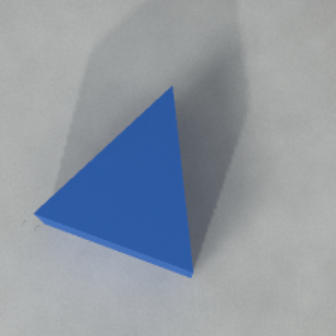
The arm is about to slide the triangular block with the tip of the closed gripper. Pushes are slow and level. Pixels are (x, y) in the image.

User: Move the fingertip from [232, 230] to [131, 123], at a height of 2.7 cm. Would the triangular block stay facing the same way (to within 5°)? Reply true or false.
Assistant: false
